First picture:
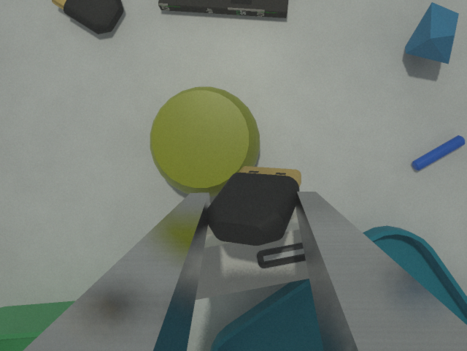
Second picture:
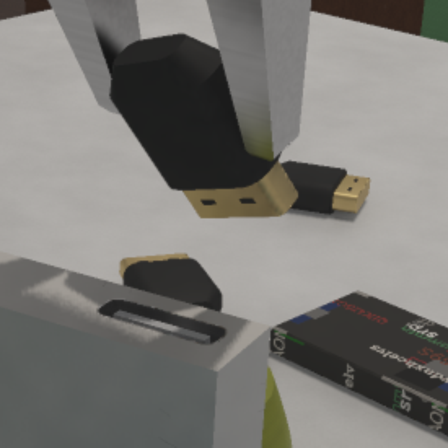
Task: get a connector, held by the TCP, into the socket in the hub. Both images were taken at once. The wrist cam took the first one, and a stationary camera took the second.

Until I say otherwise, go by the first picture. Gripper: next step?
Tilt the connector's back end 18 degrees right and 27 degrees up in the image, pivoting on its tip. Twist it 11 degrees counterclockwise, as seen from its back end. Move the connector 7 mm right and 33 mm down in the image. Then guide it straight in.
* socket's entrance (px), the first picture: x=286, y=254
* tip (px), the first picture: x=270, y=175
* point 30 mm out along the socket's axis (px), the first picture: x=293, y=273
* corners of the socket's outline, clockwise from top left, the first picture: x=255, y=251, x=313, y=240, x=317, y=258, x=259, y=269
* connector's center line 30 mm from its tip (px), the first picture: x=246, y=218
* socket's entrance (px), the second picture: x=161, y=321
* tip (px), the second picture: x=247, y=206
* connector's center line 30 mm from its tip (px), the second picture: x=172, y=86
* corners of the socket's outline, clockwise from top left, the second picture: x=93, y=312, x=115, y=297, x=230, y=330, x=210, y=346
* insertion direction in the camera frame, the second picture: [-0.04, 0.88, 0.47]
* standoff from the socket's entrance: 11 mm
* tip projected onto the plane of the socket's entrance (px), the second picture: x=244, y=259
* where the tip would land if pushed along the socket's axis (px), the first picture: x=269, y=175
